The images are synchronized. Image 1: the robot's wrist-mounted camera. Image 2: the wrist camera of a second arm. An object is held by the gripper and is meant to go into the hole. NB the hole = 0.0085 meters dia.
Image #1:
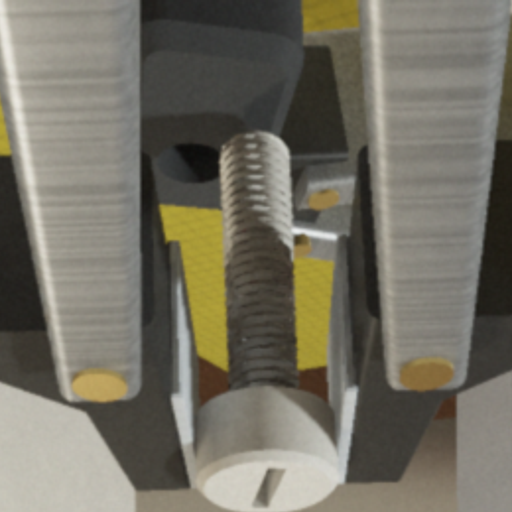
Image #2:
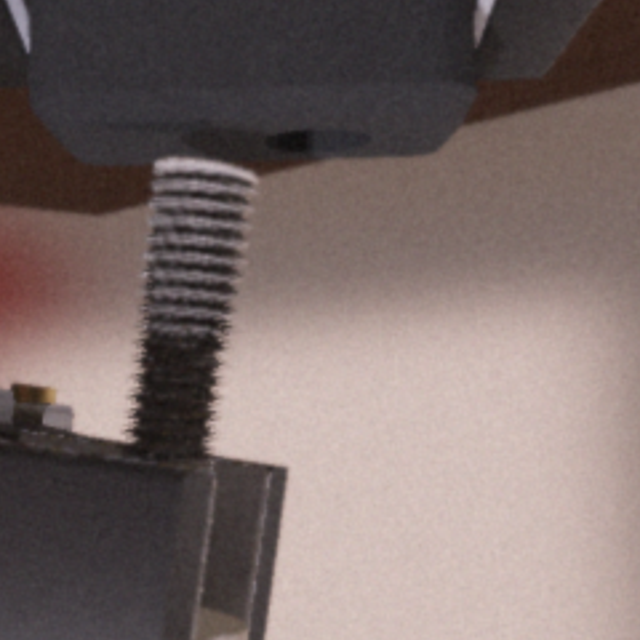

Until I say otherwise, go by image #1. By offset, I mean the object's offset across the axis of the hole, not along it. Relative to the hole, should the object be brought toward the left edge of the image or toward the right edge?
It should be brought toward the left edge.

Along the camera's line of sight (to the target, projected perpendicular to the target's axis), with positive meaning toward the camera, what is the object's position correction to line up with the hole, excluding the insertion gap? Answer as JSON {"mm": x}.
{"mm": -7}

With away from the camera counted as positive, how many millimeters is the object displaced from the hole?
-7 mm

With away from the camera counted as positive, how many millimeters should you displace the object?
7 mm

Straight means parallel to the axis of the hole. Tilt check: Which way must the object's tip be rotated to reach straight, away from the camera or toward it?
The tip must be rotated 9° toward the camera.

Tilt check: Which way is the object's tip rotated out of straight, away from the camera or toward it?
The tip is rotated 9° away from the camera.

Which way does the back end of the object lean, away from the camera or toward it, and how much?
Toward the camera, 9 degrees.
